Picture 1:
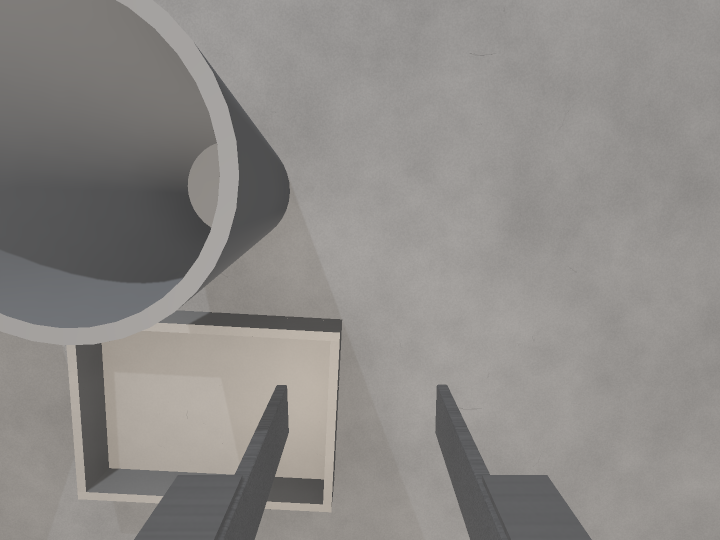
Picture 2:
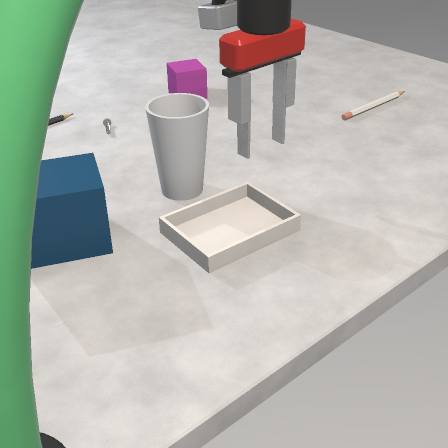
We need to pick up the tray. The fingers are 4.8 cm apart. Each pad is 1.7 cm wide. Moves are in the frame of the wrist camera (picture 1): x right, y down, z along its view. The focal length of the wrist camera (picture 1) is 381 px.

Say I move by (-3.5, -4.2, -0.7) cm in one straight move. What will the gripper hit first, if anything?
The cup

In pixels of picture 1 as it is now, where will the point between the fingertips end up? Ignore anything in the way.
(248, 279)

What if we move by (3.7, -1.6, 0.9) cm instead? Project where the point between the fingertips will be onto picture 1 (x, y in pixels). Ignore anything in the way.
(468, 354)

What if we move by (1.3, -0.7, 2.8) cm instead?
(393, 365)

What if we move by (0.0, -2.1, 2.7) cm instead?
(361, 330)
